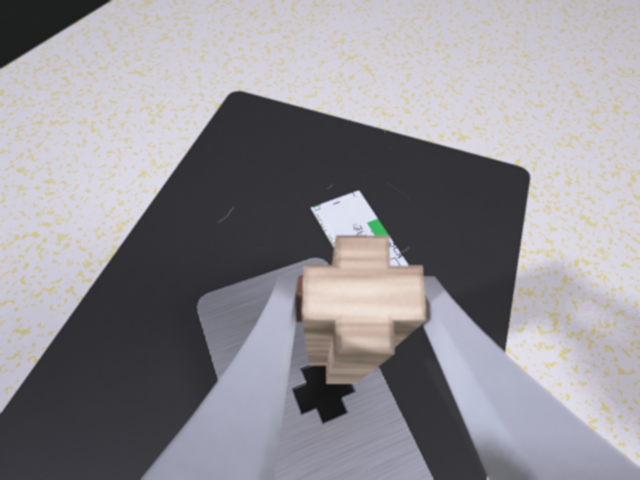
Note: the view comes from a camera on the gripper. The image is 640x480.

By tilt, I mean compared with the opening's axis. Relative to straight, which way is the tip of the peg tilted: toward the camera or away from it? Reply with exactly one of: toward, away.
away
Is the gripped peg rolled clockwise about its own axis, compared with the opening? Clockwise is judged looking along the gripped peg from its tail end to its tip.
yes
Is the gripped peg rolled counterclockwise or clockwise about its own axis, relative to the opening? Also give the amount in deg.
clockwise, 23 deg
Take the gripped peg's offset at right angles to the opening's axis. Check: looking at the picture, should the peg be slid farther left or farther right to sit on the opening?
Farther left
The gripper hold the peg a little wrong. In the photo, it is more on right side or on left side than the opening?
Right side
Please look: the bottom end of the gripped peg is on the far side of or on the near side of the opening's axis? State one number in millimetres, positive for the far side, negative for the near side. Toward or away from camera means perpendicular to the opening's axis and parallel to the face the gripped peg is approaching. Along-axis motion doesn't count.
+10
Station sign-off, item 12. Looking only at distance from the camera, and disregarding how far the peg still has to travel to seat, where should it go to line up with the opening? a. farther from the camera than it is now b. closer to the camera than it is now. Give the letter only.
b
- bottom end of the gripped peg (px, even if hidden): (341, 350)
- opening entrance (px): (324, 389)
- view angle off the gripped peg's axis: 8 deg
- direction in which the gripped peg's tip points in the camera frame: [-0.02, 0.33, 0.94]
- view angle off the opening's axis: 16 deg
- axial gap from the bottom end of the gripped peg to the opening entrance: 29 mm
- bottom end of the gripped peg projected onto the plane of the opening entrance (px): (337, 371)
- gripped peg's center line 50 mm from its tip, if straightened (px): (350, 299)
